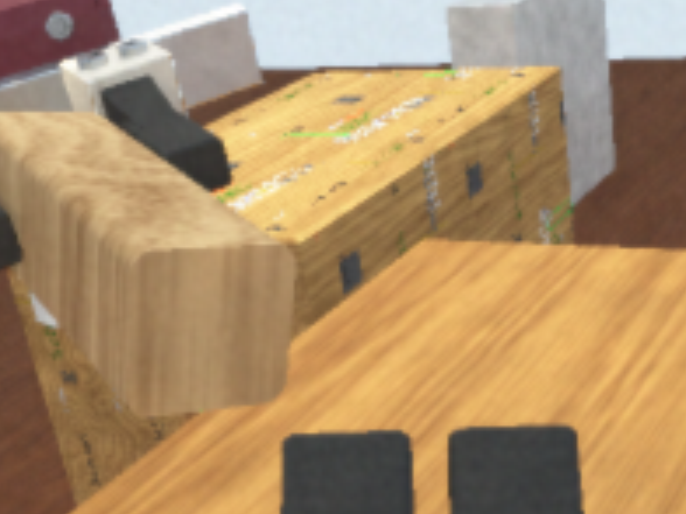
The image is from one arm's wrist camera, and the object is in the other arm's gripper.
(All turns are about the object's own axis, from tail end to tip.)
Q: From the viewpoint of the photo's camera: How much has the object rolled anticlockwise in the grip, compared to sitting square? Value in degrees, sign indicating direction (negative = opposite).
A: -18

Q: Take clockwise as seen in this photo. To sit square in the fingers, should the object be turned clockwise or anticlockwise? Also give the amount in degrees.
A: Anticlockwise, 18°

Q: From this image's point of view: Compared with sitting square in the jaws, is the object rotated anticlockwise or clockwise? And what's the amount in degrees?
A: Clockwise, 18°

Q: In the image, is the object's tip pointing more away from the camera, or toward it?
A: Toward
